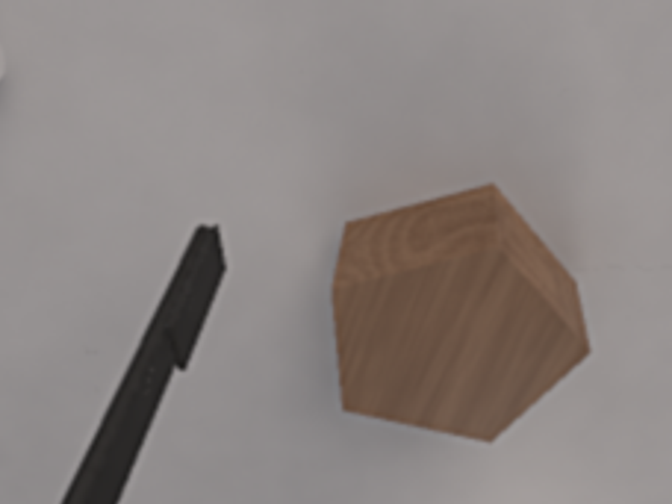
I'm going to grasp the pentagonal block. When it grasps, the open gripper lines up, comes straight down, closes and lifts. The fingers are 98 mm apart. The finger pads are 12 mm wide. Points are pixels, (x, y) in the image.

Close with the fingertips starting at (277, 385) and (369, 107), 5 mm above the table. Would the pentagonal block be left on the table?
Yes.
